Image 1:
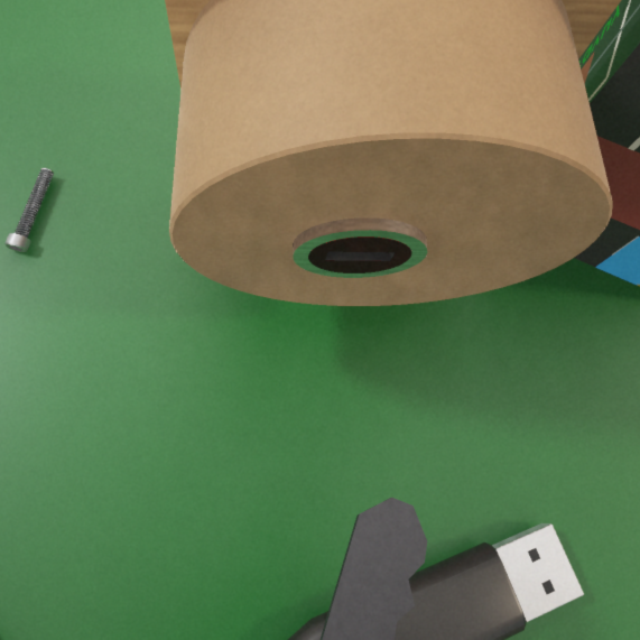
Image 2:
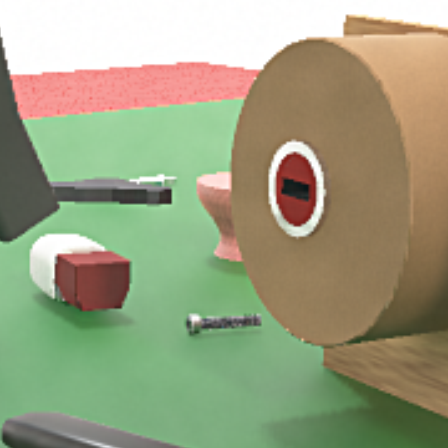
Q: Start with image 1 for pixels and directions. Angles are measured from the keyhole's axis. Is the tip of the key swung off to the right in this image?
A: Yes.
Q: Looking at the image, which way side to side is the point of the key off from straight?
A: Right
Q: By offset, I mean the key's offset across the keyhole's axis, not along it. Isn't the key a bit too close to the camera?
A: Yes
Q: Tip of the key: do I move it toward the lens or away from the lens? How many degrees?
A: Toward the lens, 6°
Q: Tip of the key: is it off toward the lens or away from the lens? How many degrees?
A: Away from the lens, 6°
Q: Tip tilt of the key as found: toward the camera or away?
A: As found, the tip is tilted 6° away from the camera.
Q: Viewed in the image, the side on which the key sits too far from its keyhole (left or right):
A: Right
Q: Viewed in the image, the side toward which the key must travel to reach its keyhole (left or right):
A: Left
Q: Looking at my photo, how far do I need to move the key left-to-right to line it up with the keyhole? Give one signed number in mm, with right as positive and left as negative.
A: -3 mm
